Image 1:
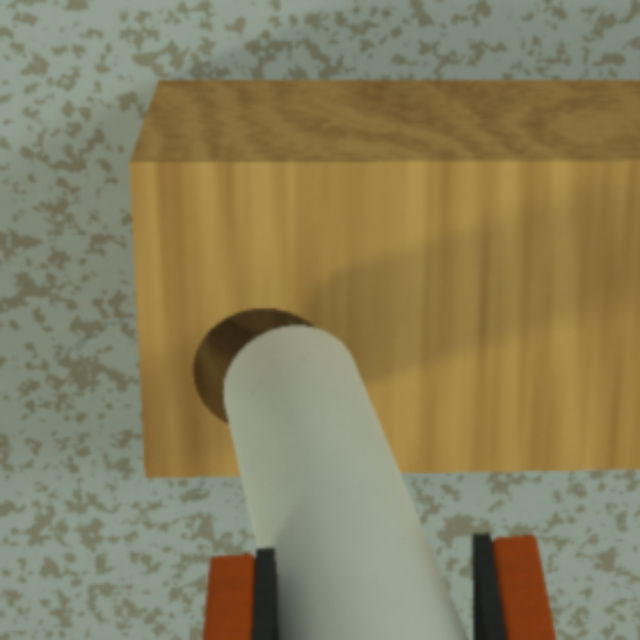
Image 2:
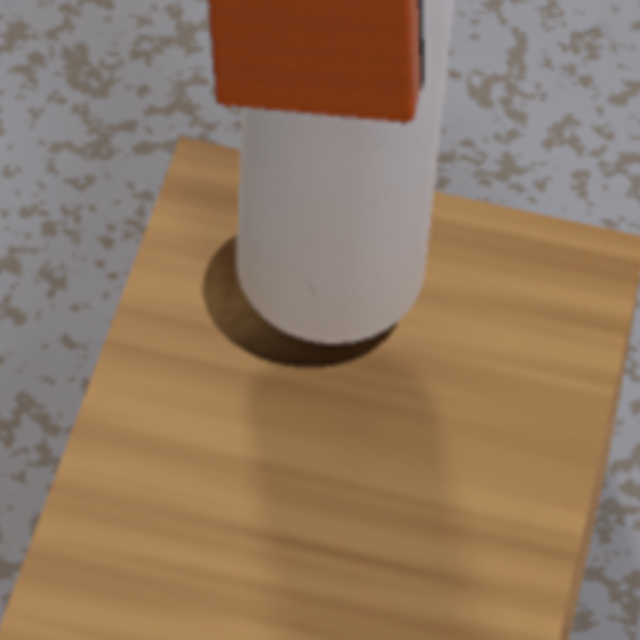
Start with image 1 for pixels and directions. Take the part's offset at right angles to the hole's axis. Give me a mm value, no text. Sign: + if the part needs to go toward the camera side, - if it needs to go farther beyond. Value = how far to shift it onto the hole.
-3
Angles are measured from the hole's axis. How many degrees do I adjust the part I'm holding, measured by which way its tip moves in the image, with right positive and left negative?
10°
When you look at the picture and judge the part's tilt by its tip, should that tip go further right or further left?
The tip should go further right.
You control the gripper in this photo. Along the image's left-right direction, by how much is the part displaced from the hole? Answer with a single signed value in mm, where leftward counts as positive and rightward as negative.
-3 mm
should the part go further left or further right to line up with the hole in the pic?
further left
